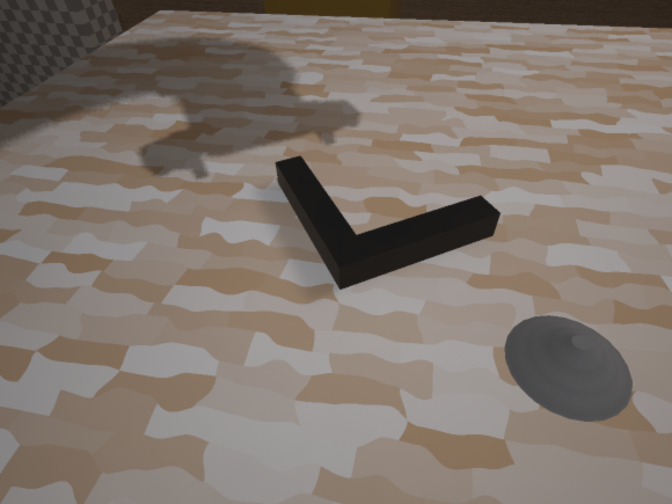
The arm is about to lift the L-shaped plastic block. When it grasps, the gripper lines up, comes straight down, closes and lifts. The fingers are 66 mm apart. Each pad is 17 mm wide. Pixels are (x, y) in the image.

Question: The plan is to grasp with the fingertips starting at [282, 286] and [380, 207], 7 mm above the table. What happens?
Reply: It's held firmly, and lifts cleanly.
